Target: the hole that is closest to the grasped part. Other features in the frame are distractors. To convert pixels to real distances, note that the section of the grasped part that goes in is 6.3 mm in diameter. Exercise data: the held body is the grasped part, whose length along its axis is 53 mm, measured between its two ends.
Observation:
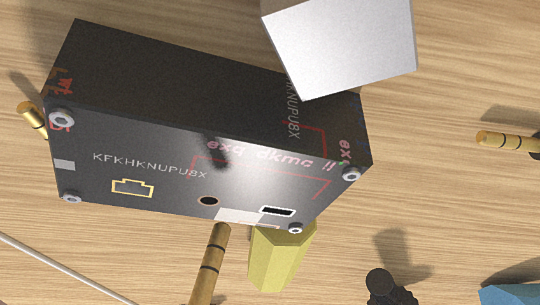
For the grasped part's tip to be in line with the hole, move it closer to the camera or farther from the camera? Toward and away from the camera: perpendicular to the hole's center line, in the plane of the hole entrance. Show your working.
Tip at [223, 225], hole at [209, 200]
Gap along the axis ≈ 12.8 mm
Pushed straight in, it lands at [225, 192]
Its miss has a component of 8.7 px closer to the camera
Scale that way ≈ 1.25 px/mm
Offset = 8.7 / 1.25 = 7.0 mm
Answer: Farther
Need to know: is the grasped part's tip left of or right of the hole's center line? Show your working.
Tip at [223, 225], hole at [209, 200]
Gap along the axis ≈ 12.8 mm
Pushed straight in, it lands at [225, 192]
Its miss has a component of 15.8 px right
Scale that way ≈ 2.69 px/mm
Offset = 15.8 / 2.69 = 5.9 mm
Answer: Right
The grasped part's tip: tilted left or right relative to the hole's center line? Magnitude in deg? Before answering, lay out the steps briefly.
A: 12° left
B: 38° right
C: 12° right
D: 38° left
Tip at [223, 225]
20 mm back along its center line: [206, 280]
If it were straight, that would be at [219, 283]
The difference has a component of 13.4 px left
At about 3.18 px/mm, that's 13.4 / 3.18 = 4.2 mm
Its rear end leans asin(4.2 / 20) = 12° that way, so its tip points right
Answer: C
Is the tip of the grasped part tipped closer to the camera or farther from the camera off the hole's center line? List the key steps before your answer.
Tip at [223, 225]
20 mm back along its center line: [206, 280]
If it were straight, that would be at [219, 283]
The difference has a component of 1.1 px closer to the camera
At about 0.91 px/mm, that's 1.1 / 0.91 = 1.2 mm
Its rear end leans asin(1.2 / 20) = 3° that way, so its tip points farther from the camera
Answer: Farther
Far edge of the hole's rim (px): [208, 204]
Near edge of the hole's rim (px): [209, 196]
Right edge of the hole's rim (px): [217, 201]
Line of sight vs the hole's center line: 63°
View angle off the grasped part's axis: 63°
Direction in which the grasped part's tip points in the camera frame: [0.19, -0.75, 0.63]
